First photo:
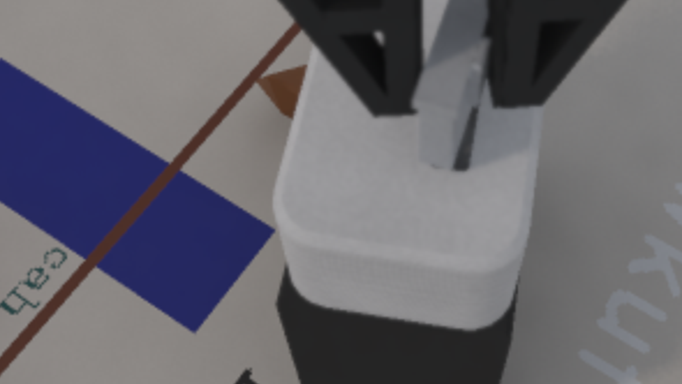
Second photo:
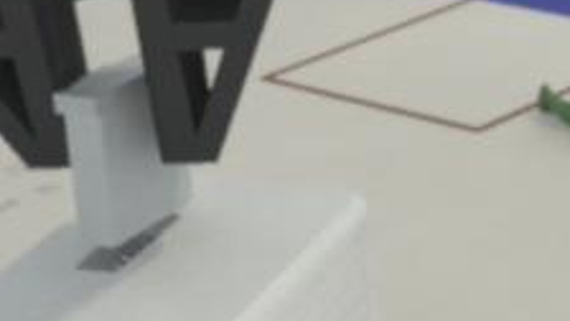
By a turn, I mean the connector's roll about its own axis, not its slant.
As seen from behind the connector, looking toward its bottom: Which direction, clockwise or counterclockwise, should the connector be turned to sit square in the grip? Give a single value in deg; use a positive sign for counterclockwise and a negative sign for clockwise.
22

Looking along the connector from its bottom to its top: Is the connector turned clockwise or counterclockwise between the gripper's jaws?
Counterclockwise

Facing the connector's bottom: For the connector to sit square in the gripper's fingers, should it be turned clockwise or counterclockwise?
Clockwise
